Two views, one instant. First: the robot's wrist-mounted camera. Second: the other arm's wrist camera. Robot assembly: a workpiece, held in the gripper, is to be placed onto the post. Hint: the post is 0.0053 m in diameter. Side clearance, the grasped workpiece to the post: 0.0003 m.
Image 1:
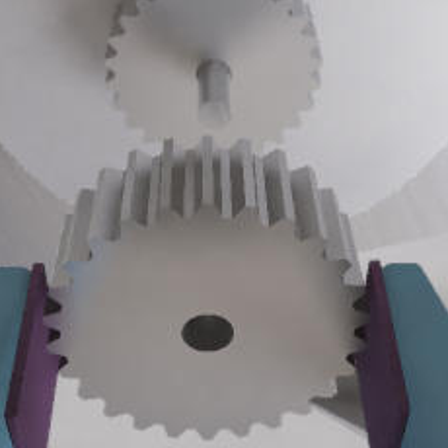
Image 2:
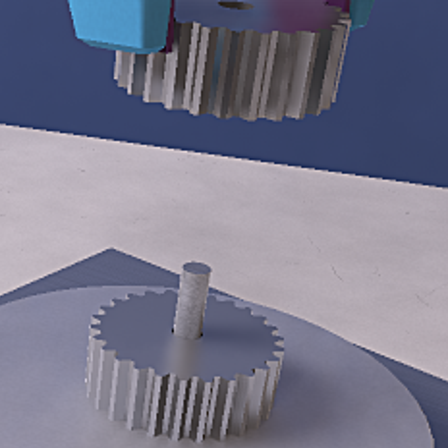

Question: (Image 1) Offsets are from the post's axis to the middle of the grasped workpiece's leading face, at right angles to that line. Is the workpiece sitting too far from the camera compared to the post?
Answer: Yes
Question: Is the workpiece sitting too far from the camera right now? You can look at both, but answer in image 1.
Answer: Yes
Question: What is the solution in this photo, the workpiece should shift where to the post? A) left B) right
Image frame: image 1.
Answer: B
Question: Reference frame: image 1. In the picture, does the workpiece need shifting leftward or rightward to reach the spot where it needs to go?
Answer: It needs shifting rightward.
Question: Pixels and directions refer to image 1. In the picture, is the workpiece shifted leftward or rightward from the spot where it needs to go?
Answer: It's shifted leftward.
